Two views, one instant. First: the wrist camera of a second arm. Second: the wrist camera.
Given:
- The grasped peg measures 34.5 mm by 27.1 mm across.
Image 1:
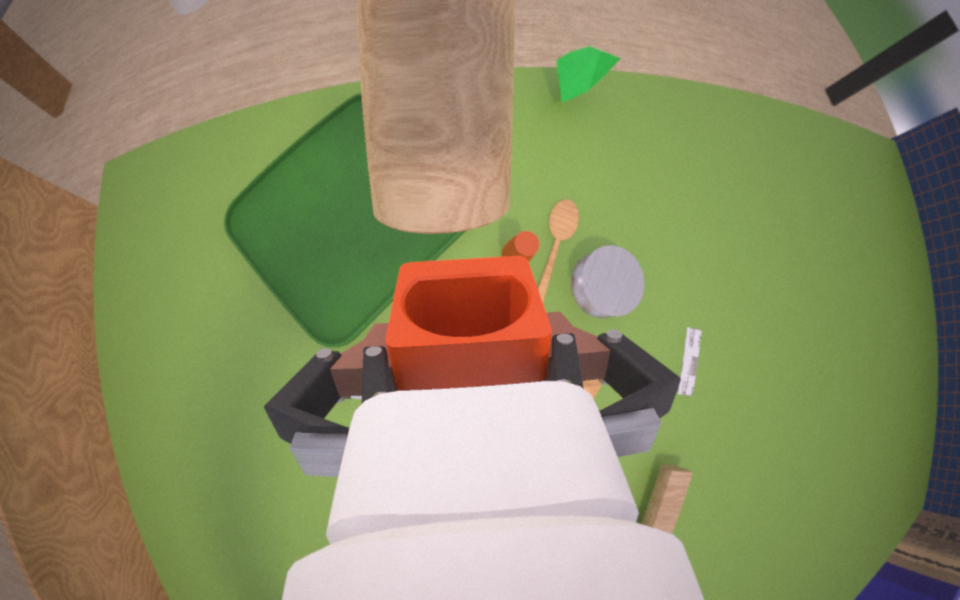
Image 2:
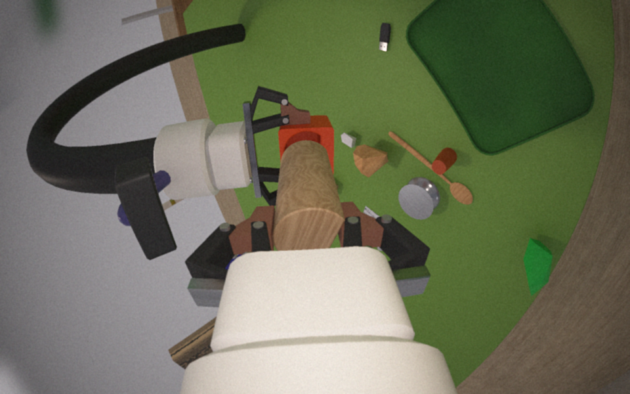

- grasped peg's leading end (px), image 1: (441, 206)
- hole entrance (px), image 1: (465, 294)
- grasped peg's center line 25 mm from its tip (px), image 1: (437, 108)
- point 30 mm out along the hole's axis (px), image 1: (459, 197)
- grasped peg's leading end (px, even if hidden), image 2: (305, 163)
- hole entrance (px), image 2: (307, 154)
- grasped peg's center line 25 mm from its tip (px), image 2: (307, 181)
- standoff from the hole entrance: 28.5 mm
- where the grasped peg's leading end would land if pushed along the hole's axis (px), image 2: (304, 148)
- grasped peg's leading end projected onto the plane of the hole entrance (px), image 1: (449, 298)
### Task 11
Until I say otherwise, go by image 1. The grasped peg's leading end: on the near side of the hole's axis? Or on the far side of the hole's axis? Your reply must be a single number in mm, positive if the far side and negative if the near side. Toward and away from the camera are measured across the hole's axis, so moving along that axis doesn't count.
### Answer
-1.5
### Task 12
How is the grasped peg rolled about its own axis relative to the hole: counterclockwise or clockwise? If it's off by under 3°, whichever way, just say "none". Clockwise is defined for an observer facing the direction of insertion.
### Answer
clockwise
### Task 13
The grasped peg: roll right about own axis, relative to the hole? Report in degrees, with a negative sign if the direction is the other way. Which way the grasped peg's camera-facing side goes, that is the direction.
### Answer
-21
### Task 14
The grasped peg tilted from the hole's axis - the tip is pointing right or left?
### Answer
left
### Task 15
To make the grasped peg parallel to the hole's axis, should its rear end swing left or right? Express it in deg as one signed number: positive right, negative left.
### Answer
-2
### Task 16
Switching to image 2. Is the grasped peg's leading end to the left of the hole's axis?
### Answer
yes
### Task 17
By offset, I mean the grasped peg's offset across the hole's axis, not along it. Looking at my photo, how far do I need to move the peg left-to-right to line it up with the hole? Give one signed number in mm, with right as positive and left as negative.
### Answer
+1.4 mm
